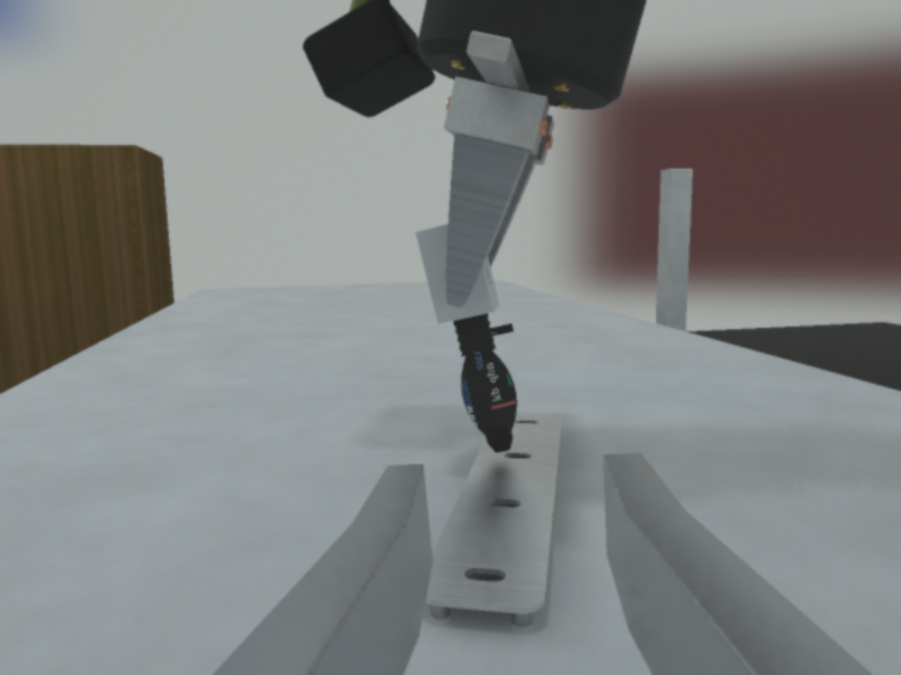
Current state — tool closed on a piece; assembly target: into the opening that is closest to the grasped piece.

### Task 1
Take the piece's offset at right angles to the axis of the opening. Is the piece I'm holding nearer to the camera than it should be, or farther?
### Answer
It's nearer than it should be.
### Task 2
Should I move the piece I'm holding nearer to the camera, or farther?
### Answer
I should move it farther.
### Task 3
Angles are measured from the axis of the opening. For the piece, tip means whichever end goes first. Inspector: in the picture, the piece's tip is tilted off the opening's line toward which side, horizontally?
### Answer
Right
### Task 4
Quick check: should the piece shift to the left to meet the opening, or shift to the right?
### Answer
It should shift to the right.
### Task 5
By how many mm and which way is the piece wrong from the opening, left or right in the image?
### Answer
5.9 mm left
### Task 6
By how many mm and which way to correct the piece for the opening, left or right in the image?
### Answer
5.9 mm right
